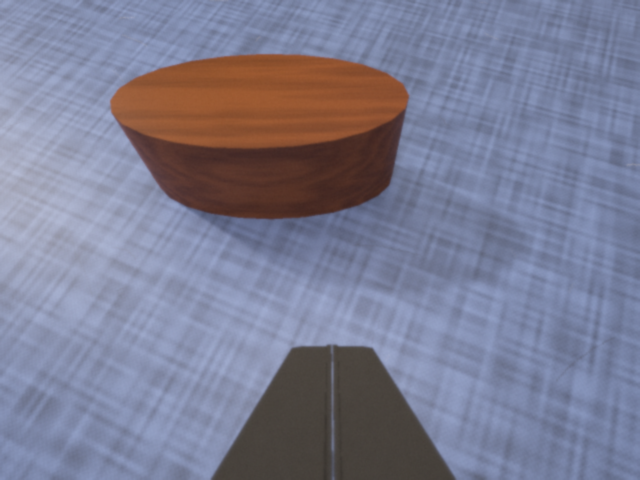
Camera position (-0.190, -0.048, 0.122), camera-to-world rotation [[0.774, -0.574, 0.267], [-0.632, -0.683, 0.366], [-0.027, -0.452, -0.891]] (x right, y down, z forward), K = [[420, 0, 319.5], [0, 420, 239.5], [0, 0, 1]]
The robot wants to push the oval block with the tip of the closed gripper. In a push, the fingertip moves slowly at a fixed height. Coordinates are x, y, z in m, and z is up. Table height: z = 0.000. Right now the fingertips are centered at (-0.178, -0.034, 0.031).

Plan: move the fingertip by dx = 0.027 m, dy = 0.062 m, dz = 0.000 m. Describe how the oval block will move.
It slides along with almost no turn.

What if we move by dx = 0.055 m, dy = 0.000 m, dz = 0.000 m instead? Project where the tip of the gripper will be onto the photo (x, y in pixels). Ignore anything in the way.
(502, 211)

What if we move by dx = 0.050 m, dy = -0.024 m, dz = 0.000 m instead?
(573, 295)
